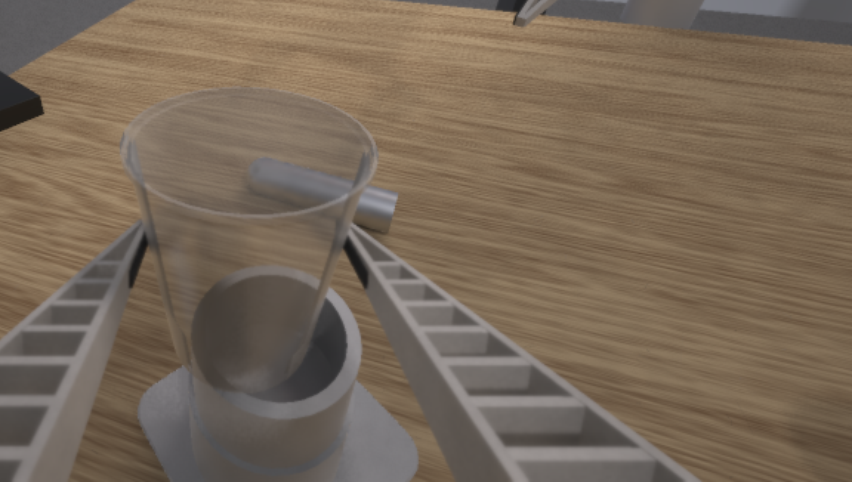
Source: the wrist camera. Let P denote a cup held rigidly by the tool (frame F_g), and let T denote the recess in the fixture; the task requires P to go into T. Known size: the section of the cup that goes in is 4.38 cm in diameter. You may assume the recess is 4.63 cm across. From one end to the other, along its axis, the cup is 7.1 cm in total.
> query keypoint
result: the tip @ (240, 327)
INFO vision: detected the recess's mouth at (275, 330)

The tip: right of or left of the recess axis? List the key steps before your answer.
Tip at (240, 327), recess at (275, 330)
Gap along the axis ≈ 2.5 mm
Pushed straight in, it lands at (240, 332)
Its miss has a component of 34.9 px left
Scale that way ≈ 3.07 px/mm
Offset = 34.9 / 3.07 = 11.4 mm
So: Left
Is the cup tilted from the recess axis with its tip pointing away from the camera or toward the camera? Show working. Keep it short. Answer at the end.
If it were straight, the cup would be seen about 35° from end-on
It's seen about 39° from end-on
Its tail end leans 39 - 35 = 4° away from the camera, so its tip points toward the camera
So: Toward
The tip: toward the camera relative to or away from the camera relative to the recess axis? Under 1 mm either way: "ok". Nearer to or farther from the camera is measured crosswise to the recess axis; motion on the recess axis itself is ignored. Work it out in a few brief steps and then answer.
Tip at (240, 327), recess at (275, 330)
Gap along the axis ≈ 2.5 mm
Pushed straight in, it lands at (240, 332)
Its miss has a component of 6.0 px toward the camera
Scale that way ≈ 2.72 px/mm
Offset = 6.0 / 2.72 = 2.2 mm
So: Toward
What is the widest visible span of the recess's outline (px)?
145
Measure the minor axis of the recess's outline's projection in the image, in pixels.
125
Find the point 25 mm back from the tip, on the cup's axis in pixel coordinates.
(242, 271)
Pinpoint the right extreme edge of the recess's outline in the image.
(346, 338)
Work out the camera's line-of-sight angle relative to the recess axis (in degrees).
35
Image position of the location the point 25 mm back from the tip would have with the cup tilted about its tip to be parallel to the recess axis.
(242, 275)
